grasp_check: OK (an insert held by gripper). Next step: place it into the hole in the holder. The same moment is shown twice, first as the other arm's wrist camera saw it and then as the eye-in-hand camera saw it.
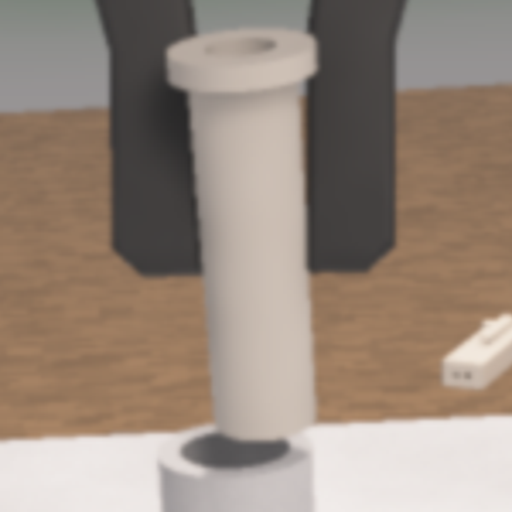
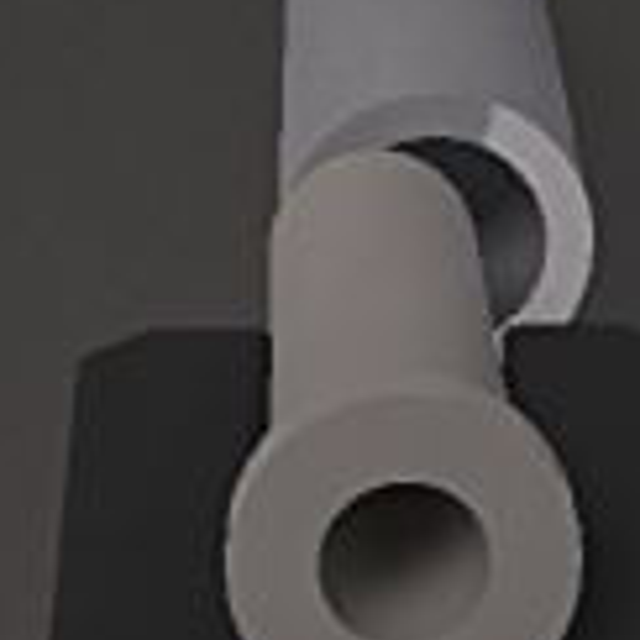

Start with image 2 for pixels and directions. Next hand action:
Tilt the insert's tail end 3 deg away from the camera, pivoting on its leading end. Move the insert 3 mm right and 1 mm away from the camera. Then slide it straight in.
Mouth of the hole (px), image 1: (234, 448)
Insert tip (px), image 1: (265, 420)
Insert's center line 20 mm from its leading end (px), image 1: (250, 192)
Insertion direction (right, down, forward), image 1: [0.06, 0.89, 0.46]
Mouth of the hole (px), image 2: (435, 243)
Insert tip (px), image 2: (372, 249)
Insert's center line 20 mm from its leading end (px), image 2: (390, 429)
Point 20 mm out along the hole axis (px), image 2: (453, 441)
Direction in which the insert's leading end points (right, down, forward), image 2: [-0.07, -0.14, 0.99]
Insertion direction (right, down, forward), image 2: [-0.05, -0.18, 0.98]
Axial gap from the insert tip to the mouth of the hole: 3 mm
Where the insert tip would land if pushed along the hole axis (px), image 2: (371, 225)
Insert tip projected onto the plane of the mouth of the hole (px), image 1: (266, 451)
